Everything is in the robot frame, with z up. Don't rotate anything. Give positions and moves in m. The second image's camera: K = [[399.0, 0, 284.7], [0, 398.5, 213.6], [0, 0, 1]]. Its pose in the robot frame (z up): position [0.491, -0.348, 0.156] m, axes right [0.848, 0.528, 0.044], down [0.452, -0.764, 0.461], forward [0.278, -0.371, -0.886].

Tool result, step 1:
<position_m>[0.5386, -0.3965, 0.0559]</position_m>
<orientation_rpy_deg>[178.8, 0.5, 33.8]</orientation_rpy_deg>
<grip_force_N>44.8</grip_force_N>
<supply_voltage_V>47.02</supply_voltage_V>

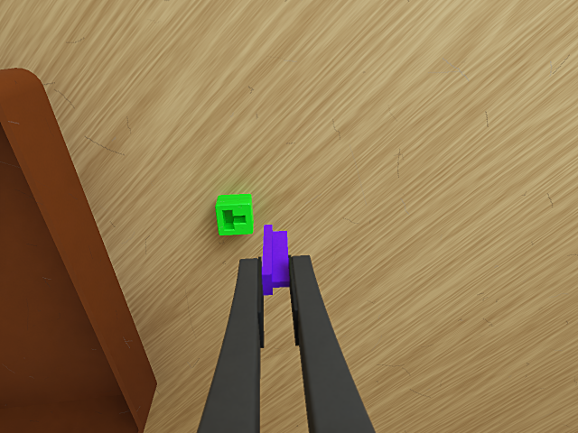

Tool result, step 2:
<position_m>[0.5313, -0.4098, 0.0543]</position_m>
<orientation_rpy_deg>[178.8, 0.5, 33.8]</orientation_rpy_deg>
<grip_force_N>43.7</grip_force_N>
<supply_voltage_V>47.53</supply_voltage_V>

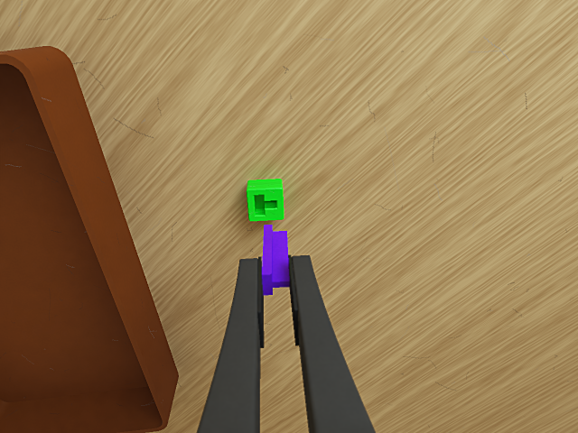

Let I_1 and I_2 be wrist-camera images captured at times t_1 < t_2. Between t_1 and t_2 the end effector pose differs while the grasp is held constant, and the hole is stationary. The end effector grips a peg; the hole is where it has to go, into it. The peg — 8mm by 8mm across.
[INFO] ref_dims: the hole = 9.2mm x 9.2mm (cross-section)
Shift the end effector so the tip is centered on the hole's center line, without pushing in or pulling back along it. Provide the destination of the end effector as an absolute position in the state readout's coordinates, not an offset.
[0.5282, -0.4118, 0.0543]
